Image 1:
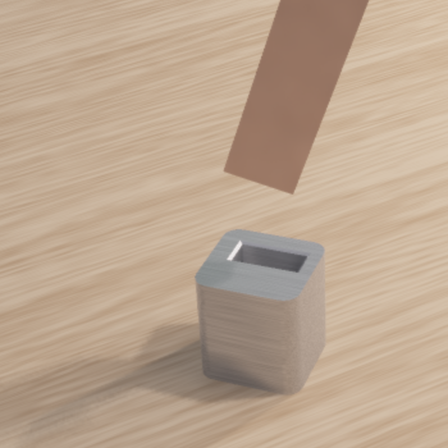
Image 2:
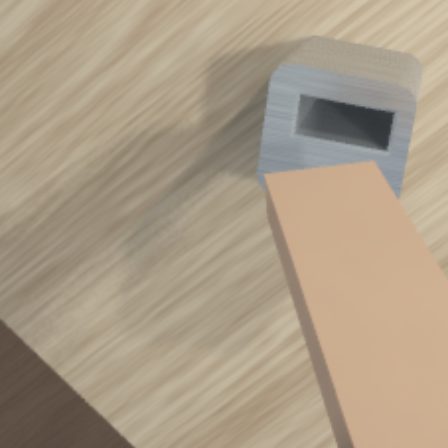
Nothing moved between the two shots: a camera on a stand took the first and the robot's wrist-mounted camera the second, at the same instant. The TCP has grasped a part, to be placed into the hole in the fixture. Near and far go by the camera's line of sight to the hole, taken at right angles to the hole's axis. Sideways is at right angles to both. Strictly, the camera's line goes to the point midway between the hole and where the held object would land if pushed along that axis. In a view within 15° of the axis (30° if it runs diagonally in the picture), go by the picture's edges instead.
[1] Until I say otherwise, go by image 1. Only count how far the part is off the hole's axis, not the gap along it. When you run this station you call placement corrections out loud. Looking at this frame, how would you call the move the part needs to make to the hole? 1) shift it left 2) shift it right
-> 2
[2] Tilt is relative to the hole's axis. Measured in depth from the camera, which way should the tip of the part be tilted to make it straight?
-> Toward the camera
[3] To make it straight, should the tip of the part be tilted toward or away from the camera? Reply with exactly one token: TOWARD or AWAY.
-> TOWARD
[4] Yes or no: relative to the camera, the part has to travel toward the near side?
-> No
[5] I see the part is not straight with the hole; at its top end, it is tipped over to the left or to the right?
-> It is tipped to the right.
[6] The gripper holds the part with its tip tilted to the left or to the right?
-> The tip is tilted to the left.
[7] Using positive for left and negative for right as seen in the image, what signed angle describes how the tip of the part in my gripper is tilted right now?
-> 17°
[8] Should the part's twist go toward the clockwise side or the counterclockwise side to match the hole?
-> clockwise
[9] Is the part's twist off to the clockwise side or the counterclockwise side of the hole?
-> counterclockwise
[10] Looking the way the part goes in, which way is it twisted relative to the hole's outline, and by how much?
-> Counterclockwise, 11°
